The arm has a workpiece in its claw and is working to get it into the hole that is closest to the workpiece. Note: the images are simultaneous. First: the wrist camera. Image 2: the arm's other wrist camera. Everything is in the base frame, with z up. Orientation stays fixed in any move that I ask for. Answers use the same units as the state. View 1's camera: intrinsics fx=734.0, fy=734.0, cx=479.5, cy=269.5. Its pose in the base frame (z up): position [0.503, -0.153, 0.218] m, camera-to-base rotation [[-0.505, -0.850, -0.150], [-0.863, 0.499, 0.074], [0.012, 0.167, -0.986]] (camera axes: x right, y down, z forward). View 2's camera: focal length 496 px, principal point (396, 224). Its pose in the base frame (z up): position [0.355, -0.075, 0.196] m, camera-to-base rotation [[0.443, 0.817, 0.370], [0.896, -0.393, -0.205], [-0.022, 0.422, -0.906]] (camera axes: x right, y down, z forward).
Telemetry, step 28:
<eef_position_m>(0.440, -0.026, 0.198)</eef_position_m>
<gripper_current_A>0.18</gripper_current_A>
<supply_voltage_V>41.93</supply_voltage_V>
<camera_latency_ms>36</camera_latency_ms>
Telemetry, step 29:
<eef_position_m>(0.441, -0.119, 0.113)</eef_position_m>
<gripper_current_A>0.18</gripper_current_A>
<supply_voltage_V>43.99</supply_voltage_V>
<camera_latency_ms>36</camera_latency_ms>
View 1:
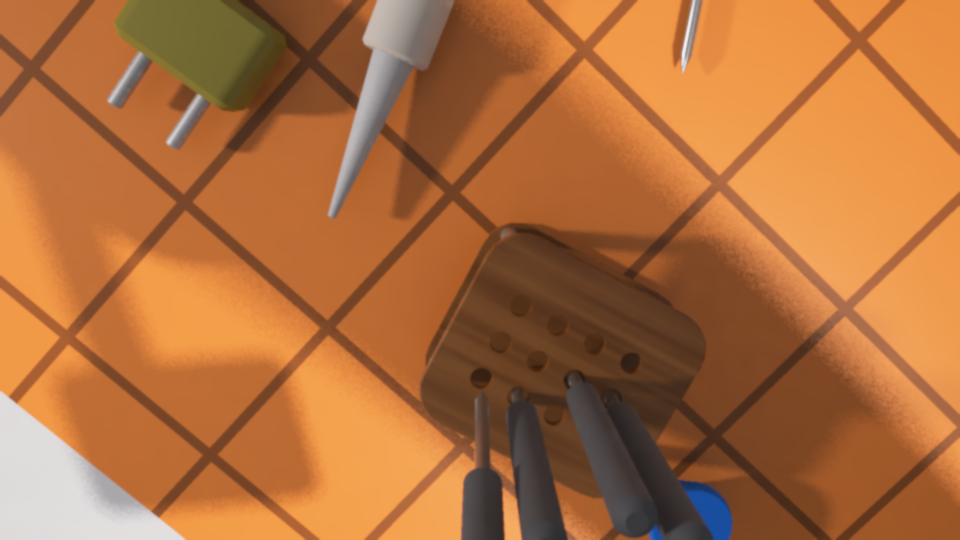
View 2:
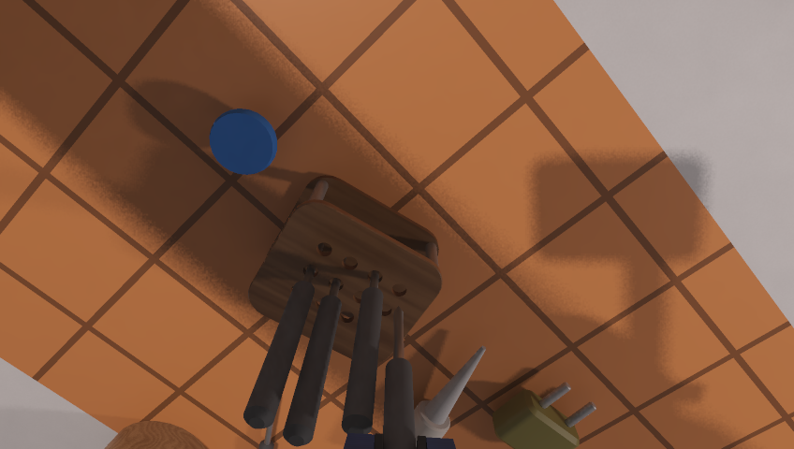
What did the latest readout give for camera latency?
36 ms
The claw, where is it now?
(0.441, -0.119, 0.113)
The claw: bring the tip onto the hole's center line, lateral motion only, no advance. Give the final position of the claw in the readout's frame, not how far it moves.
(0.441, -0.119, 0.113)
